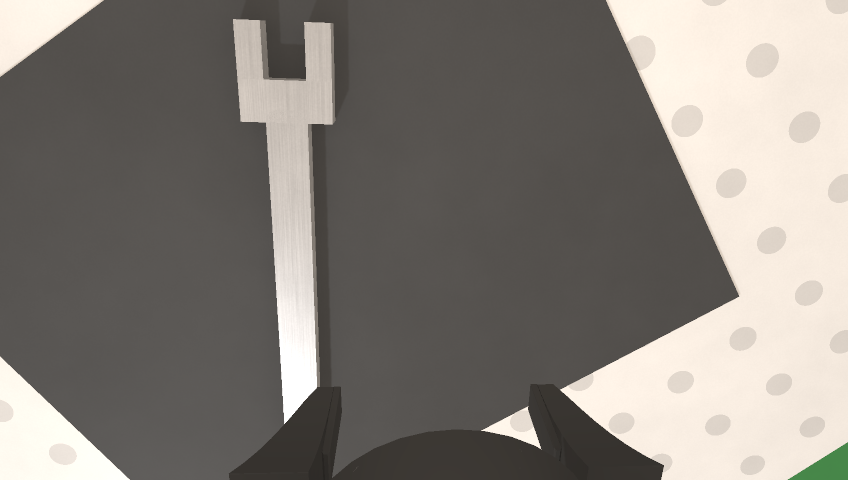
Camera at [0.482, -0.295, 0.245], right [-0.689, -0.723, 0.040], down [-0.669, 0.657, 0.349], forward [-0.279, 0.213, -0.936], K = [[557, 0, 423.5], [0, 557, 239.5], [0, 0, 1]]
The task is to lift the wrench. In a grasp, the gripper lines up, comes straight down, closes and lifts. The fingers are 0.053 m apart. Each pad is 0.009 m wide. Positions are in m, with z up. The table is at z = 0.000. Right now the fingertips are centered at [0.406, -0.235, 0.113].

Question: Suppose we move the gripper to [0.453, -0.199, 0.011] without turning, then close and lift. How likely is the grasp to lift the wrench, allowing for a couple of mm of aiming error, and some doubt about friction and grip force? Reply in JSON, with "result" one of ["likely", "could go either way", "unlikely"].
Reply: {"result": "could go either way"}

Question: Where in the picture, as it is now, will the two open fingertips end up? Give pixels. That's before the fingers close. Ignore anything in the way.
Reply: [231, 242] and [351, 241]

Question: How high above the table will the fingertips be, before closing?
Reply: 0.011 m
